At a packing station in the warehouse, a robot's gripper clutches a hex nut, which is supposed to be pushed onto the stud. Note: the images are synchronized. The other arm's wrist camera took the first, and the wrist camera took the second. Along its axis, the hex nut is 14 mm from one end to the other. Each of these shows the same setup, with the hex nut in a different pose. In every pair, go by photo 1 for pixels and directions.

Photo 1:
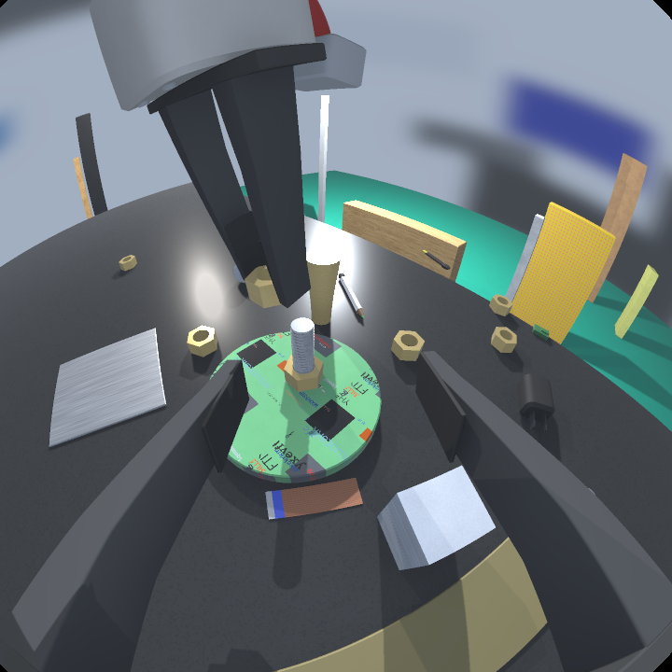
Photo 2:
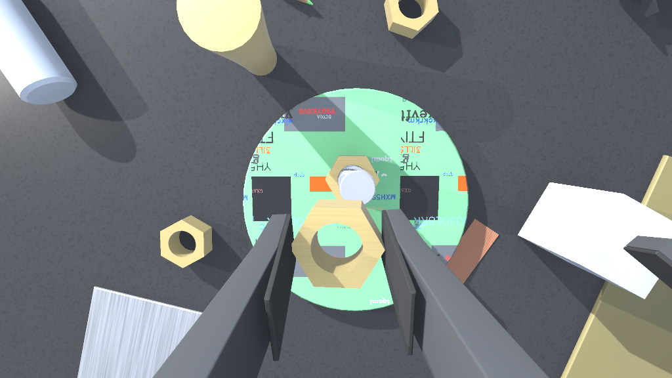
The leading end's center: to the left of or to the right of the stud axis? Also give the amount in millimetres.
15 mm left
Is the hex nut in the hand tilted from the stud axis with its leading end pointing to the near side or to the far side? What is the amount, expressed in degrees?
4° to the near side
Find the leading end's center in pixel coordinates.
(274, 294)
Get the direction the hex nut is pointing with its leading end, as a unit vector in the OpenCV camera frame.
[0.06, 0.77, 0.63]
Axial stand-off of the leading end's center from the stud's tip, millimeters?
26 mm

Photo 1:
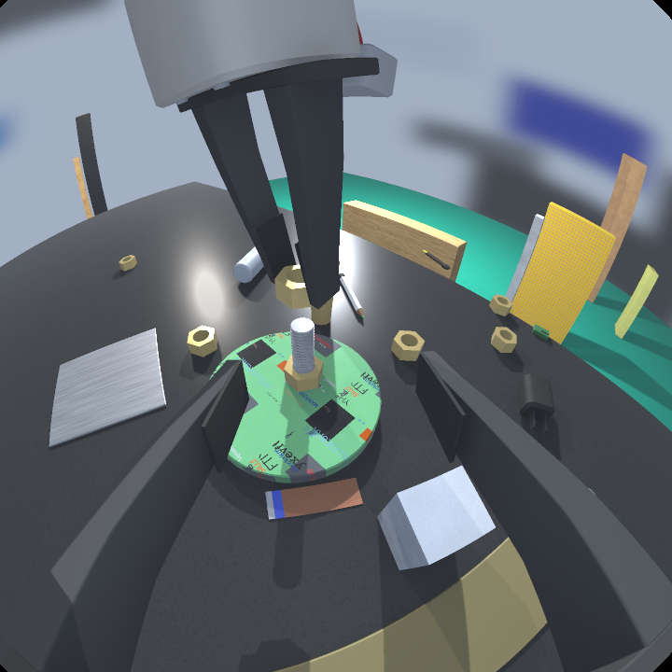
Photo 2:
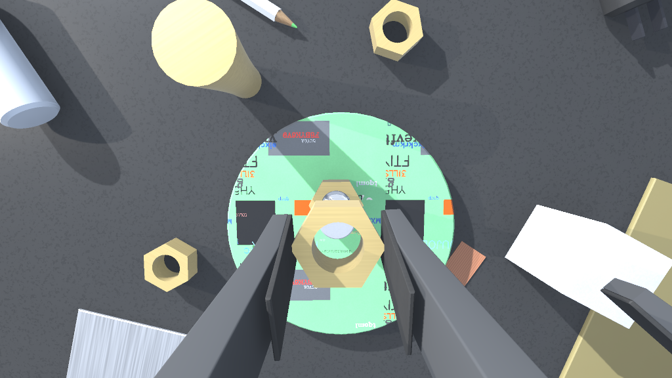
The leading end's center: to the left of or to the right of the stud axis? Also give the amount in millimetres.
0 mm
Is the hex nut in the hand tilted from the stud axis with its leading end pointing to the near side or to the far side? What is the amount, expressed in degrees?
0°
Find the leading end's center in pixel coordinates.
(301, 295)
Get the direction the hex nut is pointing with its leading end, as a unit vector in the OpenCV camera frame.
[-0.04, 0.74, 0.67]
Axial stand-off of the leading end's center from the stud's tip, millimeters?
23 mm
